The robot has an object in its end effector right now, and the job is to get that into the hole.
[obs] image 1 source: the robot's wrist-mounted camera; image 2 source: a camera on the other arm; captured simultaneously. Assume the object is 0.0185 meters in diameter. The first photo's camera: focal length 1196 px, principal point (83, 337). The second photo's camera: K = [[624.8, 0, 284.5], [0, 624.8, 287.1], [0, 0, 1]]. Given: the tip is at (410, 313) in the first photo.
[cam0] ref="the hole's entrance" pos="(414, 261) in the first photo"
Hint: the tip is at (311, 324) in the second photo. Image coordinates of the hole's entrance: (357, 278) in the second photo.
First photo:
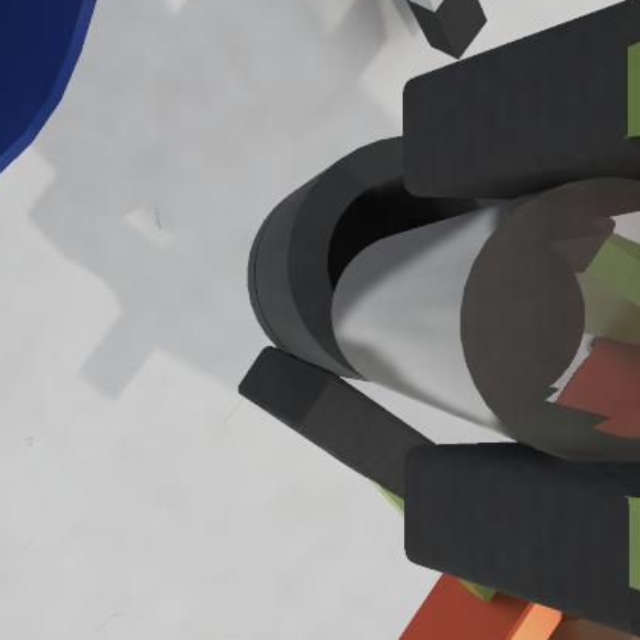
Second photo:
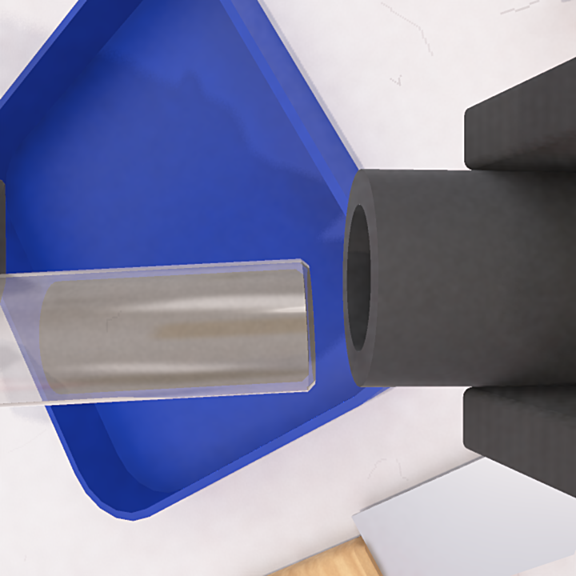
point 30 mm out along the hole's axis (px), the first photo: (497, 243)
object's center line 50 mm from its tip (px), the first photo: (546, 319)
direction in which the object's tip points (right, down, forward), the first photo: [0.07, -0.03, 1.00]
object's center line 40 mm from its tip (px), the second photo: (26, 339)
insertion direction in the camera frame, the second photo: [1.00, 0.00, 0.05]
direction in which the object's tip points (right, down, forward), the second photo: [1.00, -0.05, 0.01]
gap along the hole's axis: 6.8 mm
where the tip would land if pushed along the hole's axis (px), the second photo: (359, 324)
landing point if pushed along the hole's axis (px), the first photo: (396, 313)
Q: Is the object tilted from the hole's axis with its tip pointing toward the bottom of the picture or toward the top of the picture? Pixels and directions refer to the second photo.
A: up
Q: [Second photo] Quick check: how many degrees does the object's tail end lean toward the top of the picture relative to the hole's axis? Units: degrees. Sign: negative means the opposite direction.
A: -3
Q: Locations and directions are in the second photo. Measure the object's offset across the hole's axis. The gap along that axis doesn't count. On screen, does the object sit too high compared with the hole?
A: No
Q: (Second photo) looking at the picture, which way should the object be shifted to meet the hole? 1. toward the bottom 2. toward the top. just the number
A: 2
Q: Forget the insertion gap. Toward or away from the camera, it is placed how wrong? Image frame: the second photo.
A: Too much toward the camera
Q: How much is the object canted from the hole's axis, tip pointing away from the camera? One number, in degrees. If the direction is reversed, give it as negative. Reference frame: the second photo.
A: -2
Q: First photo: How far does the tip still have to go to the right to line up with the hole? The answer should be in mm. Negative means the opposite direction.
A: 2.2
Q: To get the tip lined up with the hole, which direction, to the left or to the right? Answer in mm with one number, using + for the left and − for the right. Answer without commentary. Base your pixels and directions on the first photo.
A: -2.2
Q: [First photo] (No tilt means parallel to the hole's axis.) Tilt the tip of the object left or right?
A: Left
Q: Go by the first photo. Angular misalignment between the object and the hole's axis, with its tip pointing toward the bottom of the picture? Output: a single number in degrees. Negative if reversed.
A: -1
